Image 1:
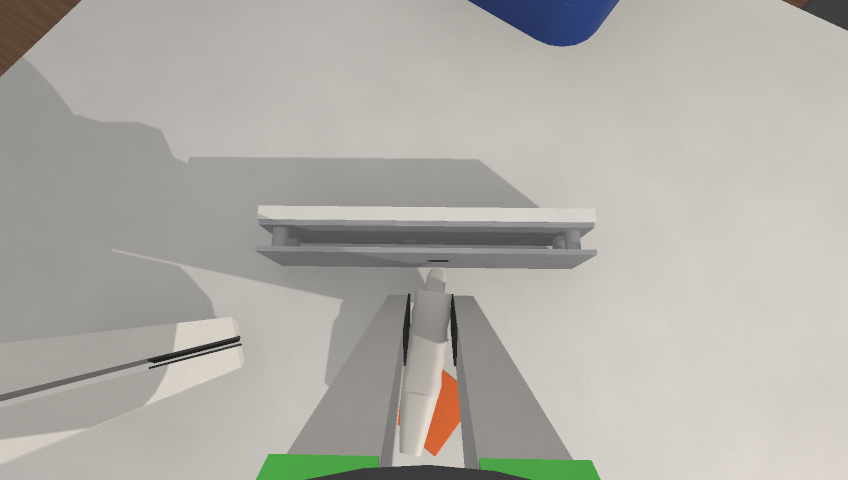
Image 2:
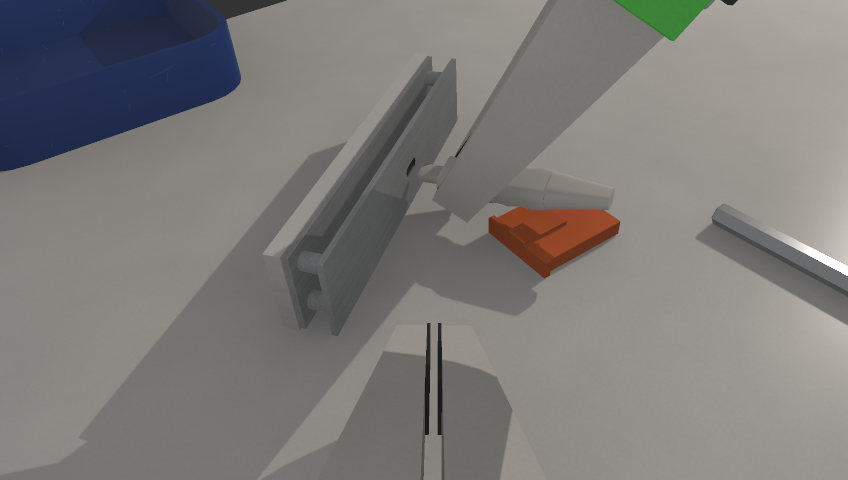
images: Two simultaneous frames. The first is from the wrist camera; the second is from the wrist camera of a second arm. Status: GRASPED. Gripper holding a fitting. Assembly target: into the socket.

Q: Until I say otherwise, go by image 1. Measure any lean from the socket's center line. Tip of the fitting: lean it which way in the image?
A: Left
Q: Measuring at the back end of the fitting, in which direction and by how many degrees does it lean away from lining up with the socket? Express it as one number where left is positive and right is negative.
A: +8°
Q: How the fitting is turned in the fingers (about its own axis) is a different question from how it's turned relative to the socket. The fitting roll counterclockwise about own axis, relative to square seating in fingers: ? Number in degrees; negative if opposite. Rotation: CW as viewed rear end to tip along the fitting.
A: 9
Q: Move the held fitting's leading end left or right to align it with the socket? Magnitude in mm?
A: 0 mm
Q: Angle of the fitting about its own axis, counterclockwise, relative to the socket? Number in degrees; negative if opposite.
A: 10
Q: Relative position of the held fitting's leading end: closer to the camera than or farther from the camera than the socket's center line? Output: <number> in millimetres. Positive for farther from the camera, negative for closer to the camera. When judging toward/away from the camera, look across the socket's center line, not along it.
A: 1
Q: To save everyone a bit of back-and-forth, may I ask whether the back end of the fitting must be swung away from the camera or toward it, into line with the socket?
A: Away
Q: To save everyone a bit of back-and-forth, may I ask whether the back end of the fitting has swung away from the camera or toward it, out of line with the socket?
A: Toward
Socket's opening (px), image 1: (438, 260)
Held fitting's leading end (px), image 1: (437, 269)
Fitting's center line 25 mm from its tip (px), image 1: (426, 342)
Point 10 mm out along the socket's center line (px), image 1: (437, 289)
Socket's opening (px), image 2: (411, 167)
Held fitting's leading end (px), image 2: (419, 172)
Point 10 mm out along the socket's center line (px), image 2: (442, 171)
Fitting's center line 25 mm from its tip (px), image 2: (496, 182)
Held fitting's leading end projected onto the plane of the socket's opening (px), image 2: (411, 170)
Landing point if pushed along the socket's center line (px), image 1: (437, 261)
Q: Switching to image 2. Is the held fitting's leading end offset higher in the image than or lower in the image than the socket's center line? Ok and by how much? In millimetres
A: 1 mm lower
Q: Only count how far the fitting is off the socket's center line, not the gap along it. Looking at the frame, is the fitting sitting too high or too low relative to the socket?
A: Too low
